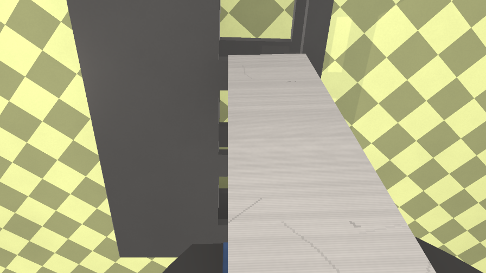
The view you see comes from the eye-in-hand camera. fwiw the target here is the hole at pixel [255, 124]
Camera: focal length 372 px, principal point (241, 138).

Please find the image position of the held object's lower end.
(266, 90)
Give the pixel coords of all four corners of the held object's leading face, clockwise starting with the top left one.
(227, 55), (305, 53), (300, 122), (230, 124)
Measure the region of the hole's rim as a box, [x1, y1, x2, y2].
[218, 90, 297, 155]
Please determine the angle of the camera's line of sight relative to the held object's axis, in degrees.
23
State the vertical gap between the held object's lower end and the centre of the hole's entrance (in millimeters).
9
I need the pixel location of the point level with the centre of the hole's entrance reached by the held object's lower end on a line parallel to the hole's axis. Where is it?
(264, 80)
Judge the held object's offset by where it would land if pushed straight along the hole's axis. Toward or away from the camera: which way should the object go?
Away from the camera
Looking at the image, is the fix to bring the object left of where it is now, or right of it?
The fix is to bring it left.
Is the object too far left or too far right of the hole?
right
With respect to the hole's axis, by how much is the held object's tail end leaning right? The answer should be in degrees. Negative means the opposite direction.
0
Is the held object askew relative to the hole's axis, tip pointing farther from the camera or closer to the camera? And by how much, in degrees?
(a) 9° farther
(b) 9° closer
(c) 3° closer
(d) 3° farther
d
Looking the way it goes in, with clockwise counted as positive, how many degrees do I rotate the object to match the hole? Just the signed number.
+3
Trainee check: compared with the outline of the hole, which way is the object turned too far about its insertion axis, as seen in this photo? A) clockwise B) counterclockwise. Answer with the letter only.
B
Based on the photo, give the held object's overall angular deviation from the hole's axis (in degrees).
3
